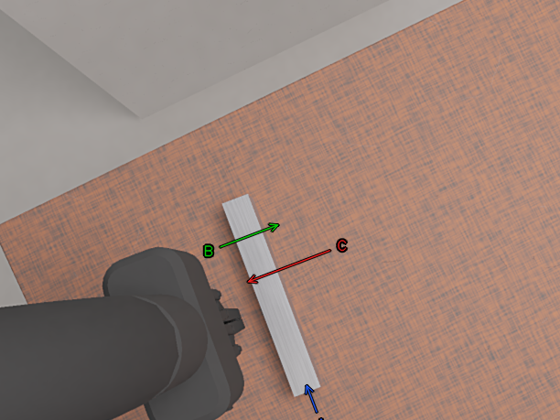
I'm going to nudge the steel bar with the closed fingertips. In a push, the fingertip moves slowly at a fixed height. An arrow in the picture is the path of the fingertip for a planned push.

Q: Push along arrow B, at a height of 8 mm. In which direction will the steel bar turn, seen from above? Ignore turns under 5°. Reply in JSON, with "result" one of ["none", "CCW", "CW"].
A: {"result": "CW"}
